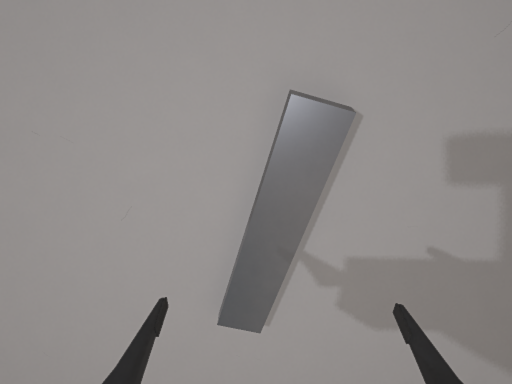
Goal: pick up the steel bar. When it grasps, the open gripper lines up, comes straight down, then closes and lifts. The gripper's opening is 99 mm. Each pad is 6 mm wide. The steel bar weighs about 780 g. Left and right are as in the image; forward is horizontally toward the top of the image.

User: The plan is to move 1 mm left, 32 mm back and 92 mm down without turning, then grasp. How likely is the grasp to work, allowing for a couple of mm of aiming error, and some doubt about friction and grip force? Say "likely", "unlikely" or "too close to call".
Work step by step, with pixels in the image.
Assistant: Open fingertips: [205, 233] and [339, 236]
Their height above the table: 6 mm
Way in: clear.
The fingers overlap it by 7 mm from their tips.
Width at the pads: 41 mm
Once gripped, the pads press on it about 15° from head-on.
Weight: about 780 g
Center of mass: [272, 235], 0 mm horizontally from the middle of where it's gripped
The pads can hold that.
Answer: likely
